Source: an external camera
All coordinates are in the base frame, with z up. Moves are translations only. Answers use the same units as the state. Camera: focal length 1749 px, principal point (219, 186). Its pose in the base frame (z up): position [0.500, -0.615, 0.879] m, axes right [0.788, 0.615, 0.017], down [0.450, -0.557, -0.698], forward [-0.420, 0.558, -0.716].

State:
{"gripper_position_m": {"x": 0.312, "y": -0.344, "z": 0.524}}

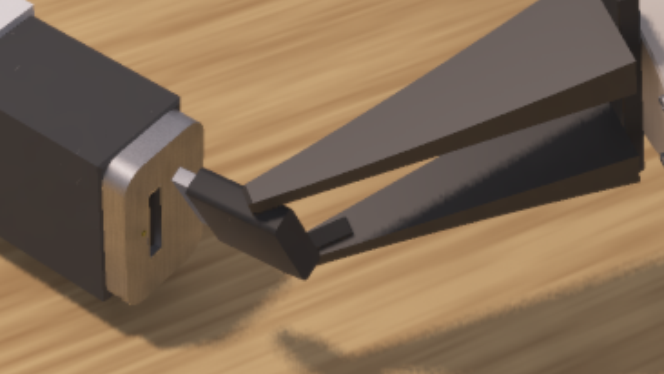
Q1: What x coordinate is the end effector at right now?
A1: 0.312 m
